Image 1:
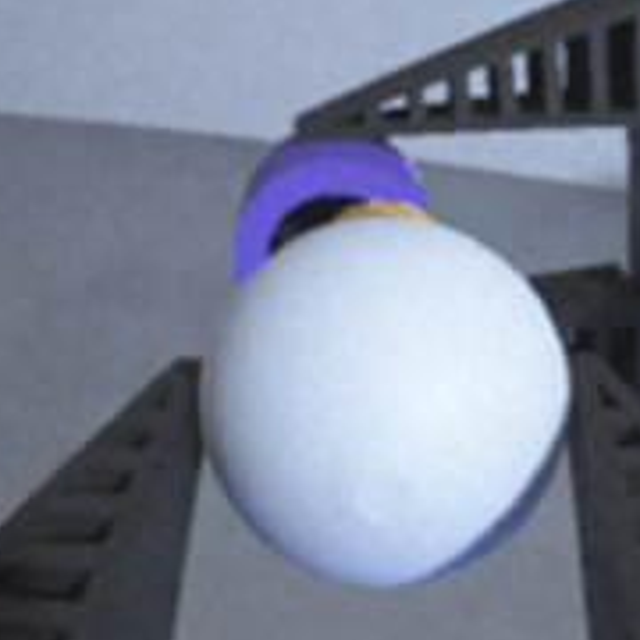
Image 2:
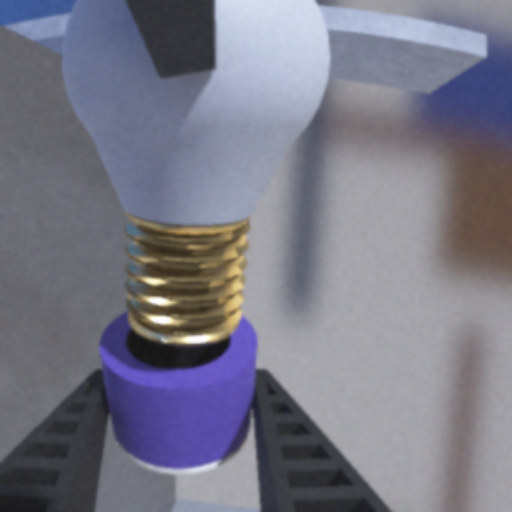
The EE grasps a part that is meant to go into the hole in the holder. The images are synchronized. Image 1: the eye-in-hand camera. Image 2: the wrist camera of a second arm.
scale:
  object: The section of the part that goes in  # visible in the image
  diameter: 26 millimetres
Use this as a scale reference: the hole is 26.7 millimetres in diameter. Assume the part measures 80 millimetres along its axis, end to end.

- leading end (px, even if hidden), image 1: (382, 265)
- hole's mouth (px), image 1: (335, 259)
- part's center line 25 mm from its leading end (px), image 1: (383, 316)
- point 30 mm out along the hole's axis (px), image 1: (337, 324)
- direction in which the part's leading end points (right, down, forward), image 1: [-0.03, -0.40, 0.91]
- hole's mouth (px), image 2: (178, 337)
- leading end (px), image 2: (183, 318)
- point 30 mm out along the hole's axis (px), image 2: (174, 225)
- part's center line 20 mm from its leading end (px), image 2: (187, 233)
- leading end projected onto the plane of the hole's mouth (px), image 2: (184, 358)
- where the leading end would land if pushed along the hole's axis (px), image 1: (379, 244)
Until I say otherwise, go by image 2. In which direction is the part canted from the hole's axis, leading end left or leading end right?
left
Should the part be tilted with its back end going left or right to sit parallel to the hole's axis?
left
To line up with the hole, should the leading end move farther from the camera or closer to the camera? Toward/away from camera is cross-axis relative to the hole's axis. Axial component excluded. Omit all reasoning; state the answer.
farther
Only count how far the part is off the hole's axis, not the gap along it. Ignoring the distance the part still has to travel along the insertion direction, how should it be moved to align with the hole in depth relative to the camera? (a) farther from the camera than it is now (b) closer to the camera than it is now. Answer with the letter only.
a
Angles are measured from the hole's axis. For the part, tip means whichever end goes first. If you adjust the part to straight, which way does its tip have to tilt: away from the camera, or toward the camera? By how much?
Away from the camera, 3 degrees
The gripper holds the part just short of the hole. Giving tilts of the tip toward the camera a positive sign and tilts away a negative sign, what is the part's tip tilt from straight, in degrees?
+3°
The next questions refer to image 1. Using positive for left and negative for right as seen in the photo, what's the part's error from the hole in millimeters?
-8.7 mm
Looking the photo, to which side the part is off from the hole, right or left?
Right
